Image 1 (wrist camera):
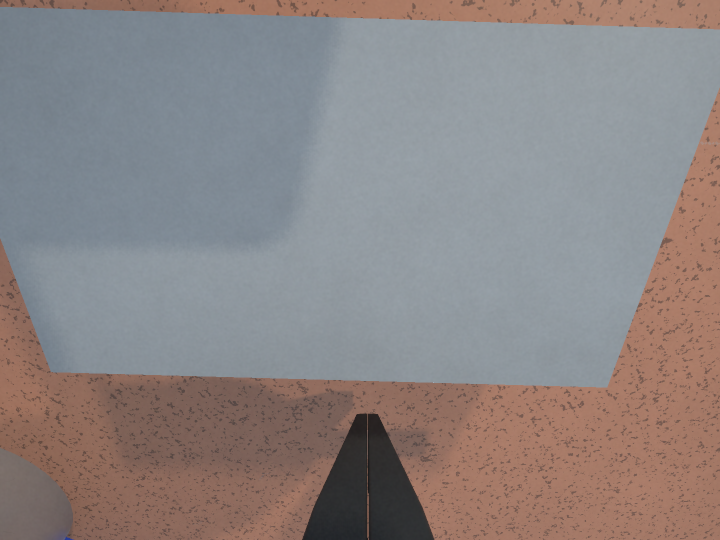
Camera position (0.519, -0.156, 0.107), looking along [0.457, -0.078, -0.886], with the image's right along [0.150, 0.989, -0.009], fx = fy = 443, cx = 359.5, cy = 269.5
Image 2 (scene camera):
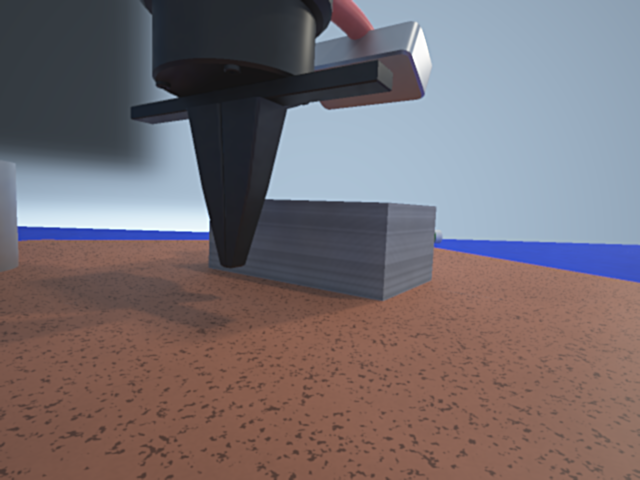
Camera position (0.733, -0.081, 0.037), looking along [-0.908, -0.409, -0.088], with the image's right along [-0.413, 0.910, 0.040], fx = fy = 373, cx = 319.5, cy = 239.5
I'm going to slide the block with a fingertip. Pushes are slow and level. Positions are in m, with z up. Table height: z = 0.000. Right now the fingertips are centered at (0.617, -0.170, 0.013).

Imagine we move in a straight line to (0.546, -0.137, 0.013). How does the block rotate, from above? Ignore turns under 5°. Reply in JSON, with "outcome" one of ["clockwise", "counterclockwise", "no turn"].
{"outcome": "counterclockwise"}
